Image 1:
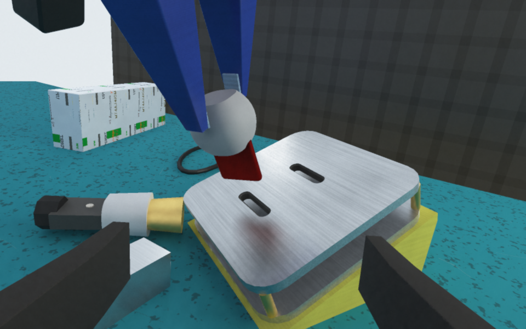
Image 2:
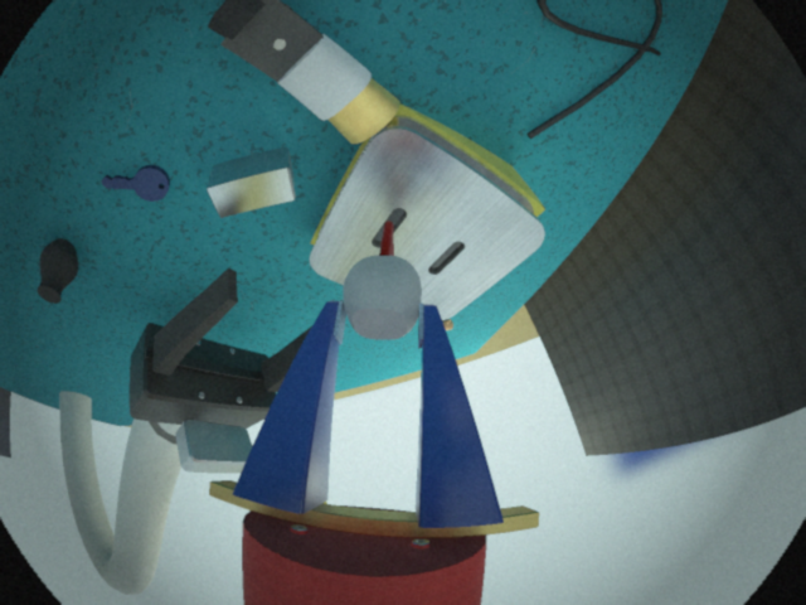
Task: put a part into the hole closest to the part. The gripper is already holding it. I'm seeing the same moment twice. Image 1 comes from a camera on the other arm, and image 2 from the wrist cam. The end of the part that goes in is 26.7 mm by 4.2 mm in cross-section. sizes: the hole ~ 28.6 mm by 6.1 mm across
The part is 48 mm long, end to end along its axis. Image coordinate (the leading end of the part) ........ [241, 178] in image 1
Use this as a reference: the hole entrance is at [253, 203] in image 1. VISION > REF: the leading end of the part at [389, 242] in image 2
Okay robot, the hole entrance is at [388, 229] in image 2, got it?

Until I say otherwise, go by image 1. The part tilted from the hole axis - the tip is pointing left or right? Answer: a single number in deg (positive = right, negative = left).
0

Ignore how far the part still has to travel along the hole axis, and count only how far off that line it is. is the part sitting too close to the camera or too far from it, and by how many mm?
too far from the camera, 4.3 mm

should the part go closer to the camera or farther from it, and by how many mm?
closer to the camera, 4.3 mm

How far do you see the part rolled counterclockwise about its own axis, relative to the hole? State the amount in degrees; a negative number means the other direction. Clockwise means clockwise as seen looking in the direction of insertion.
+32
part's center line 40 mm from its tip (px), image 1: [219, 112]
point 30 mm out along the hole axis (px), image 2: [382, 268]
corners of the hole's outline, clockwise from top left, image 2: [396, 208], [407, 213], [380, 247], [371, 243]
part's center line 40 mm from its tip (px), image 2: [381, 308]
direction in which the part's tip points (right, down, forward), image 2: [0.05, -0.77, 0.63]
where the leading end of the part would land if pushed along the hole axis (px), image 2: [392, 223]
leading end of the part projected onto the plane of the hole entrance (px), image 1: [249, 200]
